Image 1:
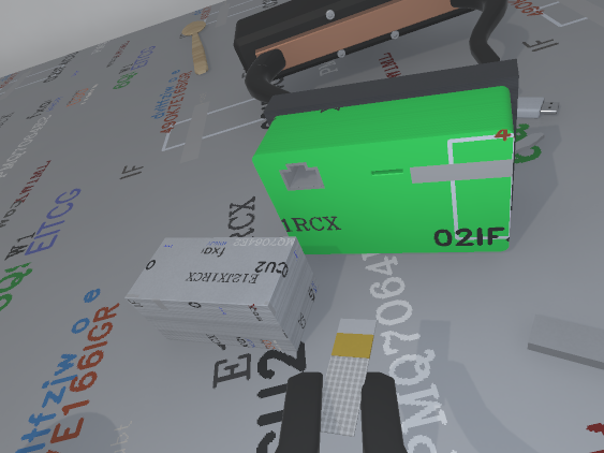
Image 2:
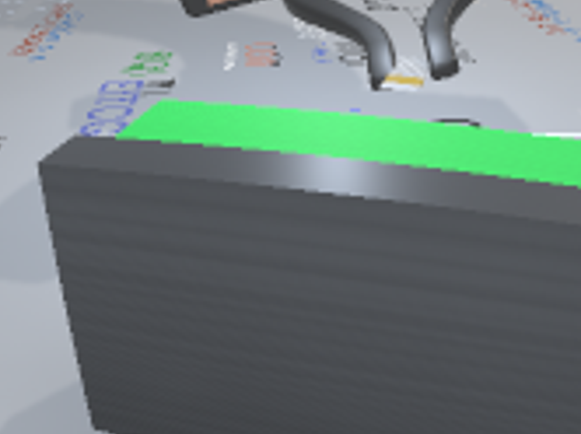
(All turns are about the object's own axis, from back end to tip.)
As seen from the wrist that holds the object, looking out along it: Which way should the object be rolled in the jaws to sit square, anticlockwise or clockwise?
clockwise
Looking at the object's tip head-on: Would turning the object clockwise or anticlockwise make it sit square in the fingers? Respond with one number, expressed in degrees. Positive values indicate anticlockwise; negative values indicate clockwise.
+16
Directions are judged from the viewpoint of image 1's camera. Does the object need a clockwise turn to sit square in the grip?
yes
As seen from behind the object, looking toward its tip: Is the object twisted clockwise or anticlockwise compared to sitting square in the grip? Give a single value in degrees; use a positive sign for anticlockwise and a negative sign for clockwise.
+16
